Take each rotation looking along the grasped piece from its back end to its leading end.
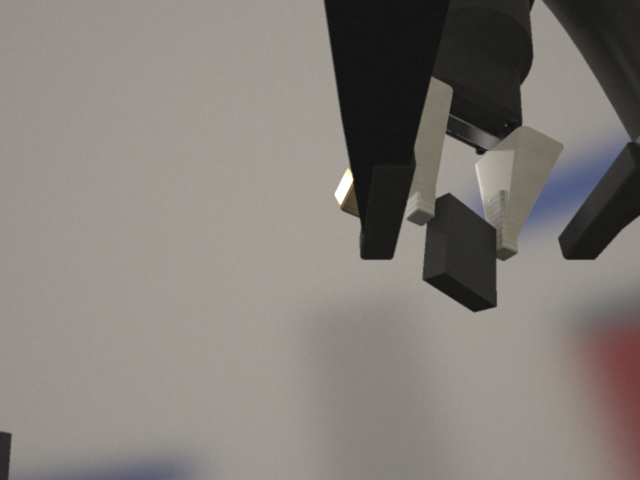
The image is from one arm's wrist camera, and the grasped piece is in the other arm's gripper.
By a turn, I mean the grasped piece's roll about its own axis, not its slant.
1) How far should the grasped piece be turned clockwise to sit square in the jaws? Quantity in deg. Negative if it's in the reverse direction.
16
